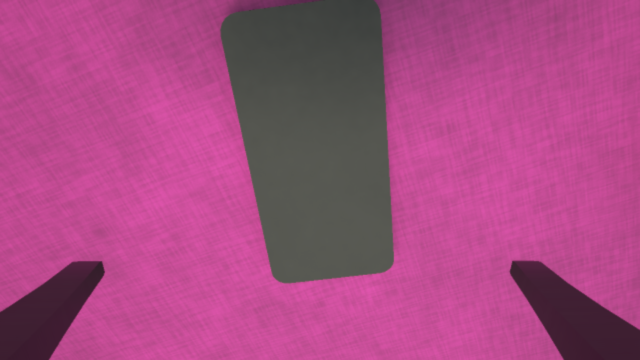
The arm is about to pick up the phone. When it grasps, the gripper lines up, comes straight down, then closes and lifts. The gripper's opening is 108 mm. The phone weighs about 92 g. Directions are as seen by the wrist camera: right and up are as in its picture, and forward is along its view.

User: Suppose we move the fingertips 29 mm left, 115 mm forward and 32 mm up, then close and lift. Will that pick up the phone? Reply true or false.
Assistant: false
